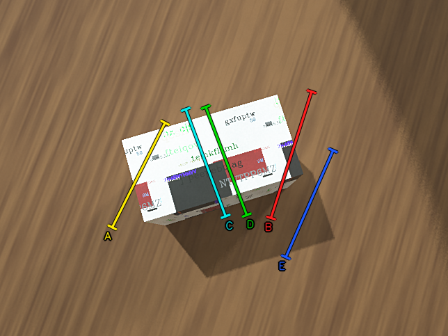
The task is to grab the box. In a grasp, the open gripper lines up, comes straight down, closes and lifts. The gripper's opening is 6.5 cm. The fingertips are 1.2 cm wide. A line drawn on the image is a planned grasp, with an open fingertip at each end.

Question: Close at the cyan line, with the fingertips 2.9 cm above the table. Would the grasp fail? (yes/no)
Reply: no
